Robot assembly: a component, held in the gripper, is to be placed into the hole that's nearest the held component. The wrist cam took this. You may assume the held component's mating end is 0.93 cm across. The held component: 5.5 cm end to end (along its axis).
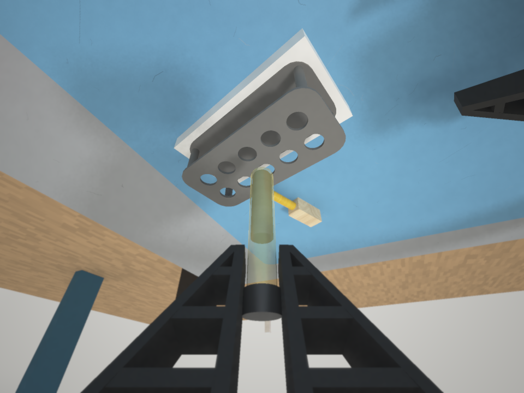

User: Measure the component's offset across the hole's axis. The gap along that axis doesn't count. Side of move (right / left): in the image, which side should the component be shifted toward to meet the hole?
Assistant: Right
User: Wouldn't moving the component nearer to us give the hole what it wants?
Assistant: No
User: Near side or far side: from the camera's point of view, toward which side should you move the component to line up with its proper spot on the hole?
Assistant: Far side
